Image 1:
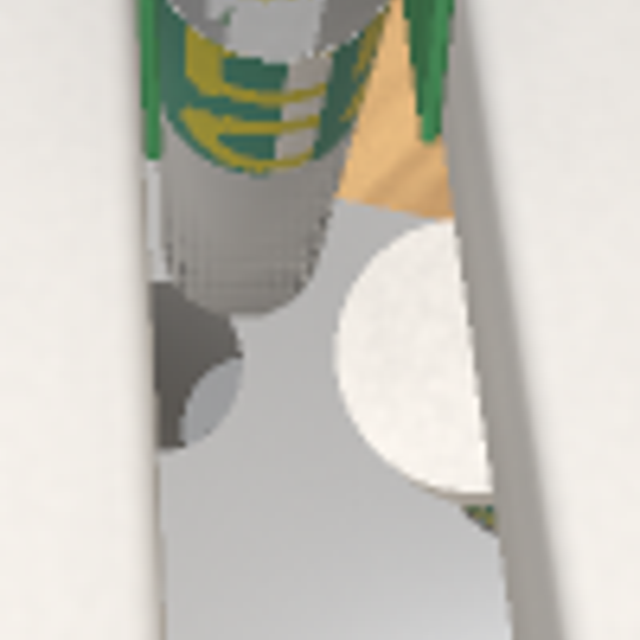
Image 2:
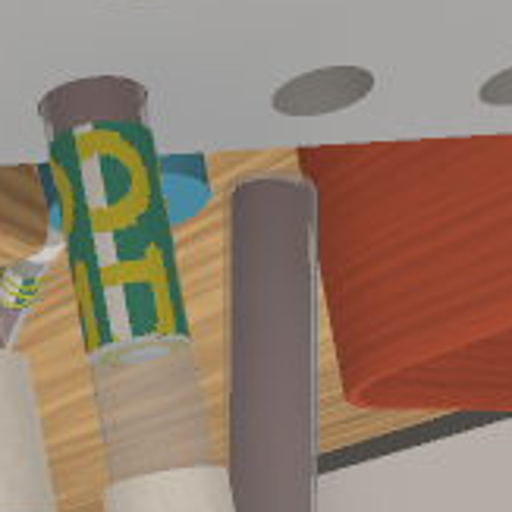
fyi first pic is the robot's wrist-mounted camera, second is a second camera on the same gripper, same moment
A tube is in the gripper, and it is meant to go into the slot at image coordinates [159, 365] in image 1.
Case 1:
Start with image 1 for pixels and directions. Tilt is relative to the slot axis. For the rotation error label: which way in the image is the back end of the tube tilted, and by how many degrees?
Right, 11°
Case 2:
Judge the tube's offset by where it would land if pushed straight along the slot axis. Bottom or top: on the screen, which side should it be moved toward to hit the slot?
bottom
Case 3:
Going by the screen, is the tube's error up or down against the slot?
The error is up on the screen.
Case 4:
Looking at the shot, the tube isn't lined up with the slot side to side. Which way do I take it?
Left
